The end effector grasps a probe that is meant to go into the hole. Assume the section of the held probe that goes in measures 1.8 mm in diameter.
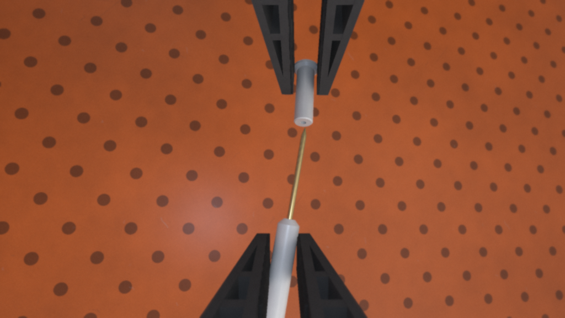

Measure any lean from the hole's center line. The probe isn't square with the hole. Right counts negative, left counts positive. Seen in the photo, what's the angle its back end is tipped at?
7°
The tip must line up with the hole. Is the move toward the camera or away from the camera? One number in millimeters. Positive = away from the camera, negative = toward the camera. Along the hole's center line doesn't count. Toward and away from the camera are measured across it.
7.7
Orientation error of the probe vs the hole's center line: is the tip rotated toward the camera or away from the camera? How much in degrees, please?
Toward, 13°
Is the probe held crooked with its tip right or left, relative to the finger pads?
Right
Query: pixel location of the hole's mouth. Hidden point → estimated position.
(303, 122)
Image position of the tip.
(305, 127)
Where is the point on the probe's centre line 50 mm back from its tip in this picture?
(278, 285)
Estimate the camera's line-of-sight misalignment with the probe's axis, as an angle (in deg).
75°
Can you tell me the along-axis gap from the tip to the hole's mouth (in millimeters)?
6.0 mm
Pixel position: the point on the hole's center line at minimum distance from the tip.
(302, 137)
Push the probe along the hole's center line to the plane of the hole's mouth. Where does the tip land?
(305, 111)
